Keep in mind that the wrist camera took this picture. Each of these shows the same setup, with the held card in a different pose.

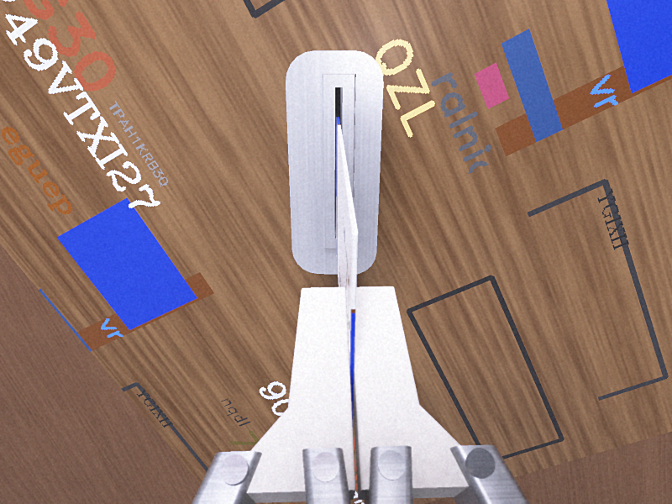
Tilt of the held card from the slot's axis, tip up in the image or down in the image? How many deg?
7.2 deg up
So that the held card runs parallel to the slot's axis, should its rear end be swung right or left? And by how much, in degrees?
5.6 deg left

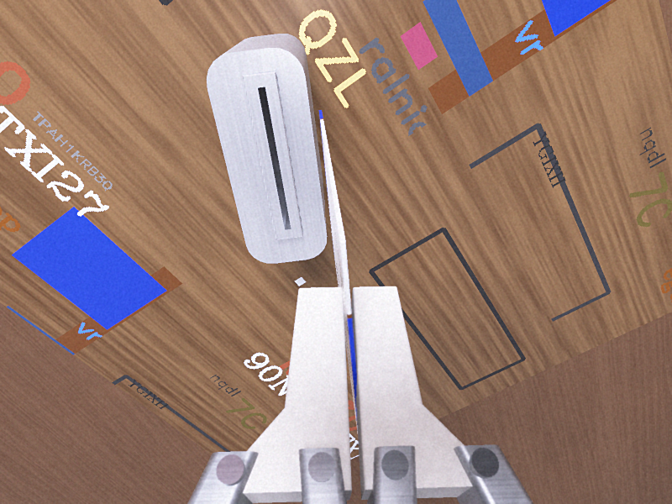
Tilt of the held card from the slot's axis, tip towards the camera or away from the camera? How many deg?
1.0 deg towards
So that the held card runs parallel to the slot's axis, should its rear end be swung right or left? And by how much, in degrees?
1.4 deg left

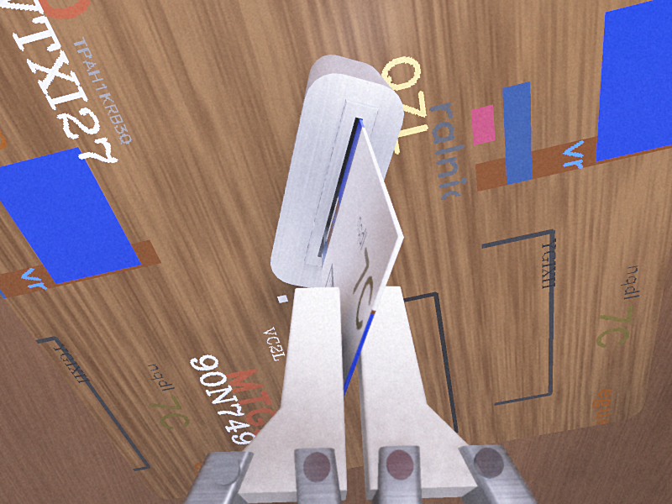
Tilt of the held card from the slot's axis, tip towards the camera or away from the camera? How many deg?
0.0 deg
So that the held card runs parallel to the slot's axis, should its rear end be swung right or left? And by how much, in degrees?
0.0 deg

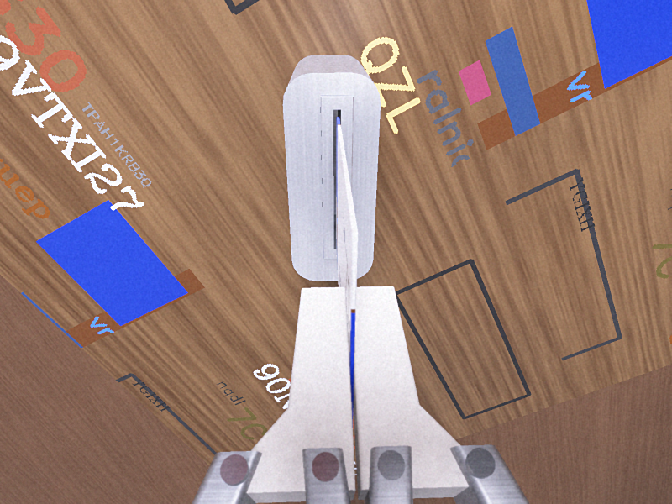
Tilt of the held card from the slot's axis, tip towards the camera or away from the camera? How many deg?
0.0 deg
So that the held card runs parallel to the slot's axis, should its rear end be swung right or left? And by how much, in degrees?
0.0 deg
